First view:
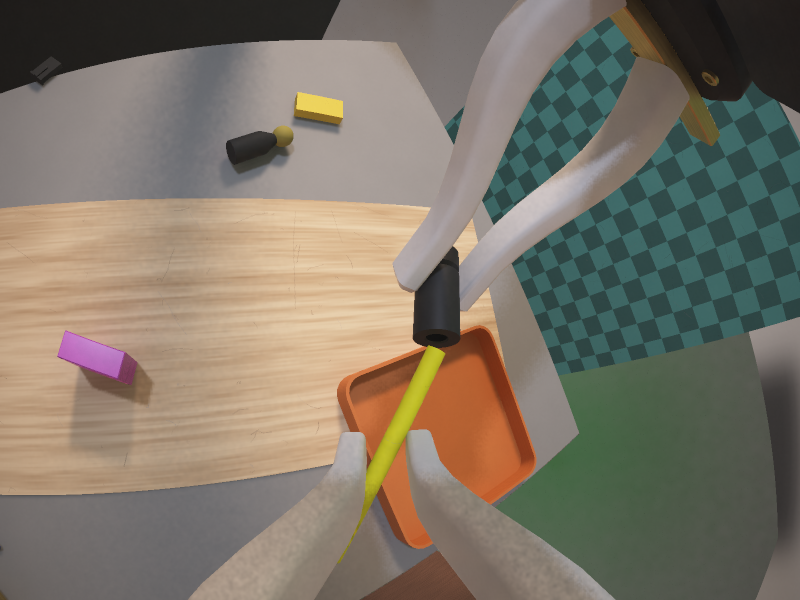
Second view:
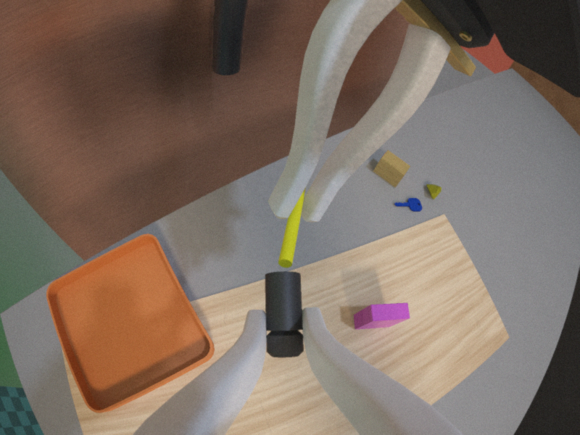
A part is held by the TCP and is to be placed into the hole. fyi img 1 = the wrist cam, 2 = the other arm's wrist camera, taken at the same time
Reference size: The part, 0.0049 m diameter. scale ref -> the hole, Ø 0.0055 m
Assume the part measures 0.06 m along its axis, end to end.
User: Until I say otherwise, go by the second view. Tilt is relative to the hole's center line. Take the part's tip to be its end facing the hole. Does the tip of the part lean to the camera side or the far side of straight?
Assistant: It leans to the camera side, by 24°.
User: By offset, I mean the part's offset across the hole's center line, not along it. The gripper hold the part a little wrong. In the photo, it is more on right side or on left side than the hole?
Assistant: Right side
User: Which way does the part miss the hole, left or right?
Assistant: right
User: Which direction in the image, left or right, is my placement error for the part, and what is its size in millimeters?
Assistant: Right, 0.9 mm
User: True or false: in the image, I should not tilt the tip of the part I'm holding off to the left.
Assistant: True
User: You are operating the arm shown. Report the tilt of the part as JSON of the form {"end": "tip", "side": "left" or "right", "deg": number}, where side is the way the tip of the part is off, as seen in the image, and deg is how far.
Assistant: {"end": "tip", "side": "left", "deg": 11}
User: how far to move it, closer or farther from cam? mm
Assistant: farther, 1.2 mm
